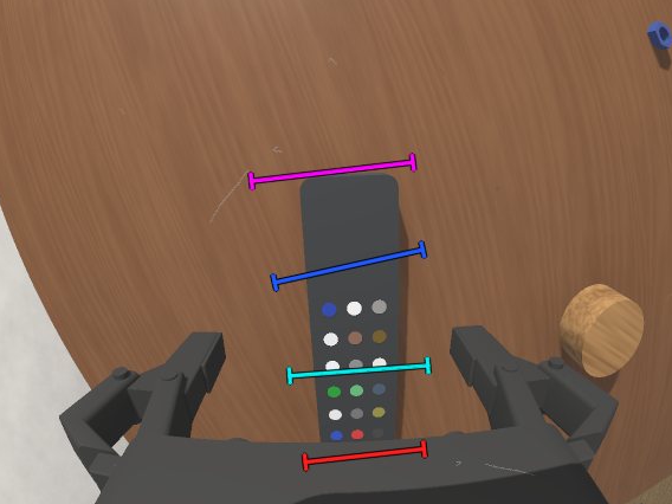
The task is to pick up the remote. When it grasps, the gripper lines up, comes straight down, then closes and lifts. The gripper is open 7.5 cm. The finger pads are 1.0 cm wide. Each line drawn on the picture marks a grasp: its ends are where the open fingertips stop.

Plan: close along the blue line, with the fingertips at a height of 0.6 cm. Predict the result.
It's held firmly, and lifts cleanly.
